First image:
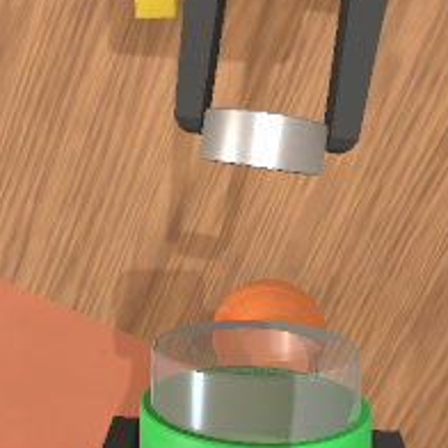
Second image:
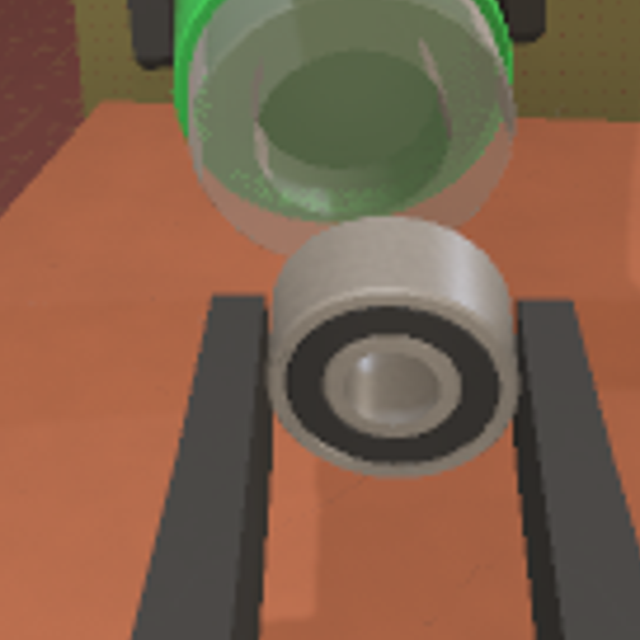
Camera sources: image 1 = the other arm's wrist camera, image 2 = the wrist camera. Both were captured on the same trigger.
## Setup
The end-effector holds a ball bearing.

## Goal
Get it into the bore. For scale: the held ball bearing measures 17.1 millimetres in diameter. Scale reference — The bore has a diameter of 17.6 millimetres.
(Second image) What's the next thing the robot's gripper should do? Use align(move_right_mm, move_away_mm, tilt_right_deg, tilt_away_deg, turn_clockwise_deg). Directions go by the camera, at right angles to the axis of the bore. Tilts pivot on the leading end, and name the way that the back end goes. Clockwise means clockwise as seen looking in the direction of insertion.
align(-0.3, 3.1, 7, -1, 0)
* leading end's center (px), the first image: (259, 167)
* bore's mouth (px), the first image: (255, 343)
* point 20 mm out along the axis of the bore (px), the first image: (258, 202)
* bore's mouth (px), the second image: (353, 135)
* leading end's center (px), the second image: (390, 311)
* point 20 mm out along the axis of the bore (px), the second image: (383, 295)
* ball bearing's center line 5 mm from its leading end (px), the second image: (391, 366)
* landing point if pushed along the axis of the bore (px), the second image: (351, 106)
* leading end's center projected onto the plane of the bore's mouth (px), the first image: (256, 349)
